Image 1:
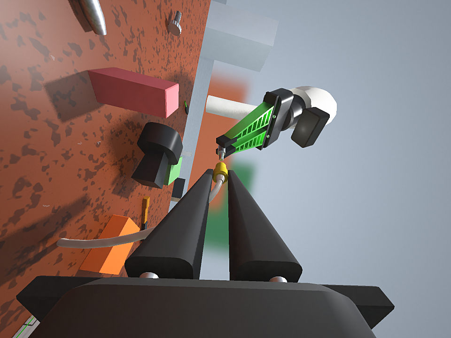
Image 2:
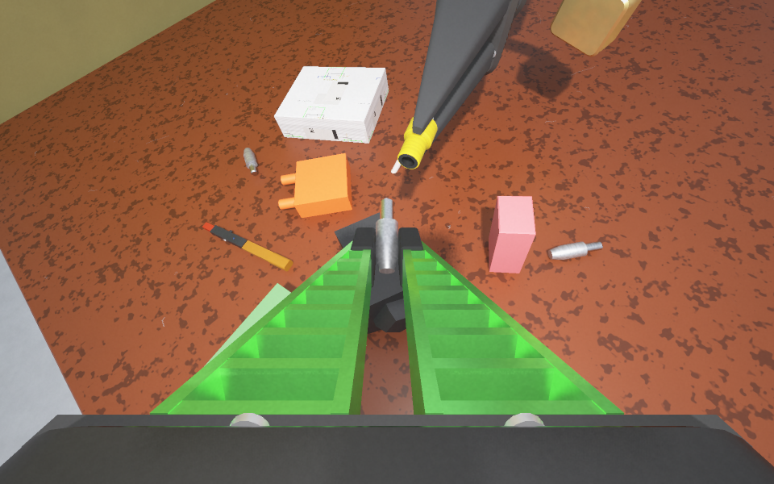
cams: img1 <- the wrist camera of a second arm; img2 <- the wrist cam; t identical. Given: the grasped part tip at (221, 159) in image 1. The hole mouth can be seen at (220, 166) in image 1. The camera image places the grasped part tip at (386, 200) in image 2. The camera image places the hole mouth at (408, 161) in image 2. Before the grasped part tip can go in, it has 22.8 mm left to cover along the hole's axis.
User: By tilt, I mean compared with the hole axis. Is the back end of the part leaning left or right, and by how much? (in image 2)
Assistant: Right, 20°
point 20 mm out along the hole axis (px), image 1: (221, 159)
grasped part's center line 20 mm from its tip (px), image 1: (221, 148)
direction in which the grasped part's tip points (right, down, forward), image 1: [0.00, 0.72, -0.70]
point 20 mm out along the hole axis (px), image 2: (392, 196)
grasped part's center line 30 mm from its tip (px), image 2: (386, 267)
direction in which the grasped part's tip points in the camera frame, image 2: [0.00, -0.90, 0.43]
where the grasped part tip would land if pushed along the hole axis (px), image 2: (405, 160)
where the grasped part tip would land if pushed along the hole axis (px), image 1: (220, 168)
